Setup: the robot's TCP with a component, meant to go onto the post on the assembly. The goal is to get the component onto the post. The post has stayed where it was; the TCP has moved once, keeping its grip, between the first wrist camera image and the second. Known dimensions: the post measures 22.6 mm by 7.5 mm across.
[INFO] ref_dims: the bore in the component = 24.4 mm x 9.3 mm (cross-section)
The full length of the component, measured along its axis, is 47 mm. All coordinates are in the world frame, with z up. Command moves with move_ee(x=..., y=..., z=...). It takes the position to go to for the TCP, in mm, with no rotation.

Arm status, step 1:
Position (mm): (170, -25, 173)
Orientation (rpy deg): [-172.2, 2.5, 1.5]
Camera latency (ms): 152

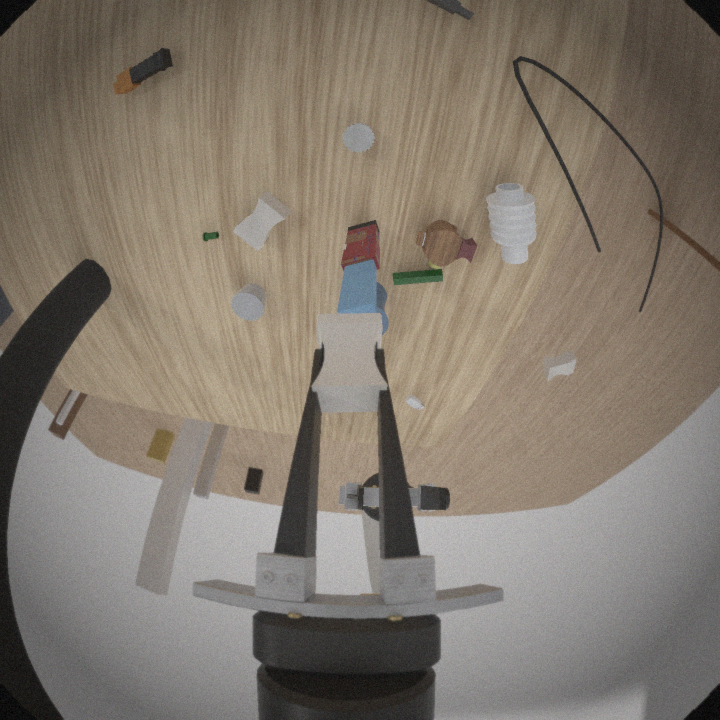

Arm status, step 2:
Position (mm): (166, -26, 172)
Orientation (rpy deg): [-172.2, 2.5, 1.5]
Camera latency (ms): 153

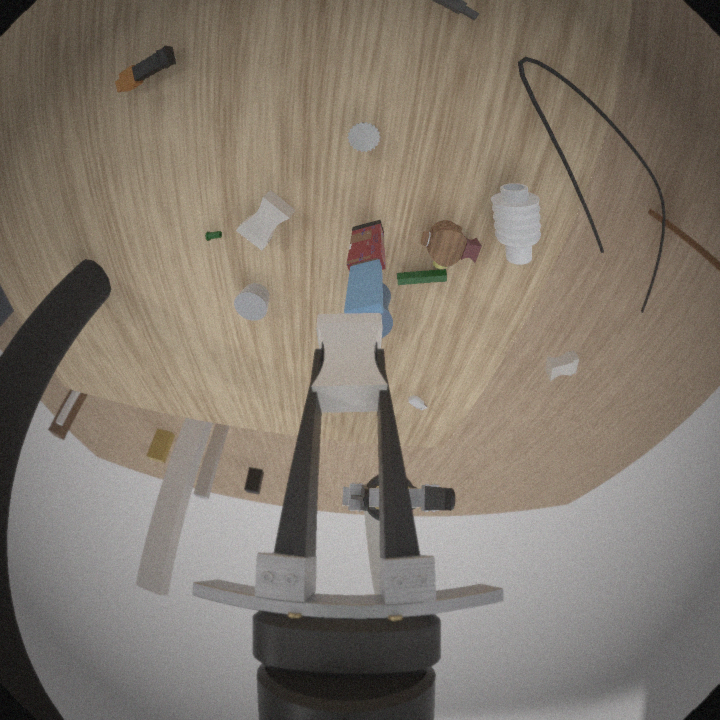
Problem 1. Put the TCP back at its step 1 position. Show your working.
Now at (166, -26, 172)
Move by (4, 1, 1)
x: 166 + 4 = 170
y: -26 + 1 = -25
z: 172 + 1 = 173
Answer: move_ee(x=170, y=-25, z=173)
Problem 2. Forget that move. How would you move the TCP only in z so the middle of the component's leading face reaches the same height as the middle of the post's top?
move_ee(x=166, y=-26, z=154)
